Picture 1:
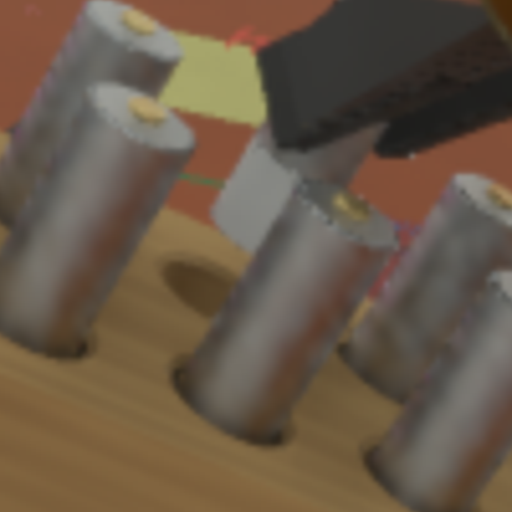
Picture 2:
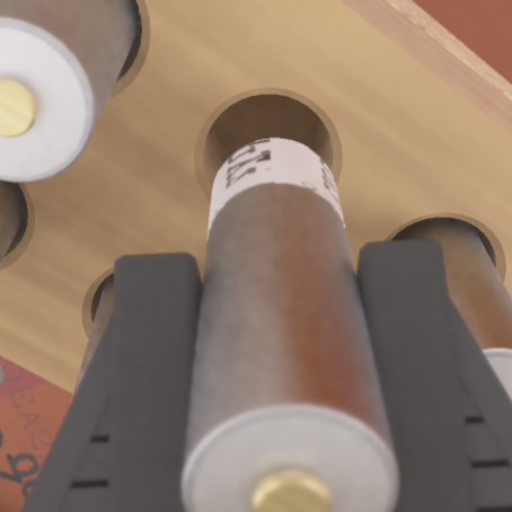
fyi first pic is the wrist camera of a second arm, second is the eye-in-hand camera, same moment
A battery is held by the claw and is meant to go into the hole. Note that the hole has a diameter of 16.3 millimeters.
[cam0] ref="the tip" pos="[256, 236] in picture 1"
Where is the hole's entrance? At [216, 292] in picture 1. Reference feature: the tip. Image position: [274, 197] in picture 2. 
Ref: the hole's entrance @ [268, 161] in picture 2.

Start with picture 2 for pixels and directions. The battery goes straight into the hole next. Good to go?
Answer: Yes. It's lined up and straight, so slide it straight in.

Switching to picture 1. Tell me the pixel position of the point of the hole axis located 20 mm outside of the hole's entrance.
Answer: [287, 174]

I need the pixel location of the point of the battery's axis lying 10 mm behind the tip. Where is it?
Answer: [292, 177]

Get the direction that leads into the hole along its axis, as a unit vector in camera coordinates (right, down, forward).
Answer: [-0.49, 0.81, 0.33]

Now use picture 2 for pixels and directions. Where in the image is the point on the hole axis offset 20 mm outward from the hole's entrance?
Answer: [272, 230]

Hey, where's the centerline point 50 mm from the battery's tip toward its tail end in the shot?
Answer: [291, 496]

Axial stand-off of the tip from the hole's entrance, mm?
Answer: 10.0 mm

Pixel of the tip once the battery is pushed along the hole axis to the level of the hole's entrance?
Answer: [272, 165]

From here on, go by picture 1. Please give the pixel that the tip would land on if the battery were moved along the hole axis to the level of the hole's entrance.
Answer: [220, 294]
